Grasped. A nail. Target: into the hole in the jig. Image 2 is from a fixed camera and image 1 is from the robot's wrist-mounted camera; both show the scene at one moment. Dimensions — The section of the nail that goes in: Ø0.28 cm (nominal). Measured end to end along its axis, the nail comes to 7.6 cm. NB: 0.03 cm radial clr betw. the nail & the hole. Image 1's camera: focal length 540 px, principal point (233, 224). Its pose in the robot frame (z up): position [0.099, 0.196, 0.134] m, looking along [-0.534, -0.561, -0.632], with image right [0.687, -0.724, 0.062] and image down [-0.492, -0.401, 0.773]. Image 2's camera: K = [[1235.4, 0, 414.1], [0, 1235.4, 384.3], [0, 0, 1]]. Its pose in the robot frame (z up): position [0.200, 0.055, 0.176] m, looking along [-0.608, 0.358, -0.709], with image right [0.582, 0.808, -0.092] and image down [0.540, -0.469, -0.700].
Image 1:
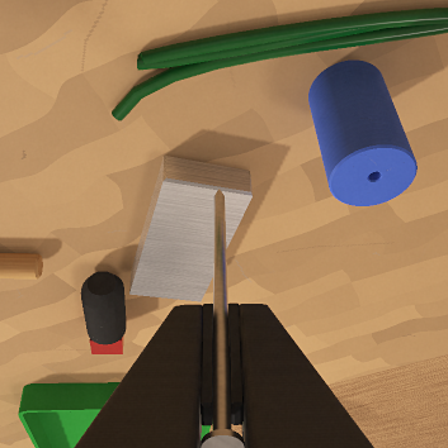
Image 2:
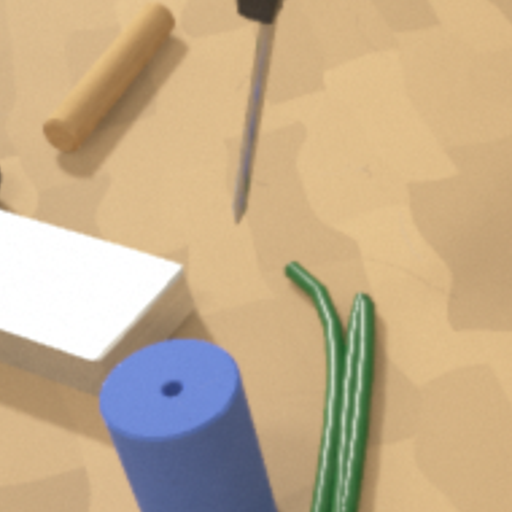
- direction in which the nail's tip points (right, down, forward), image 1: [-0.03, -0.54, 0.84]
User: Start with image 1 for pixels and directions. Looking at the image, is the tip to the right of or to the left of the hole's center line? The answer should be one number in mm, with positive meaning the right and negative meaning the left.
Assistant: -40.4
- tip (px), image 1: (219, 189)
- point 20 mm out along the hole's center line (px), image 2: (141, 295)
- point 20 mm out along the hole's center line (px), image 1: (394, 236)
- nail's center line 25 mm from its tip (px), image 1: (219, 244)
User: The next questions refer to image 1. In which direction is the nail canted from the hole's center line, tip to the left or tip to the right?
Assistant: left
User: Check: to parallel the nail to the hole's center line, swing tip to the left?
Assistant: no
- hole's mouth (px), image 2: (172, 388)
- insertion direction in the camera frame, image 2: [0.09, 0.70, 0.71]
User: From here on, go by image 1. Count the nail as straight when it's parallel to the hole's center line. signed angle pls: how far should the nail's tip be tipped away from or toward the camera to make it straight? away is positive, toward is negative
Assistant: -18°
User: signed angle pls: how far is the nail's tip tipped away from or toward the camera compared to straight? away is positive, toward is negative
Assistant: +18°
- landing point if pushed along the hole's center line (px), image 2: (238, 229)
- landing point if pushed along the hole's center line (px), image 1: (219, 186)
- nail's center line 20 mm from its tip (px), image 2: (250, 137)
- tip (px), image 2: (236, 224)
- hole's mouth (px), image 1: (375, 177)
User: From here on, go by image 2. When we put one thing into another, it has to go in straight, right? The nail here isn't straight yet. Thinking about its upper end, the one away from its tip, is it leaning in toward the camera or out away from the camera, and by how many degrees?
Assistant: In toward the camera, 7 degrees.
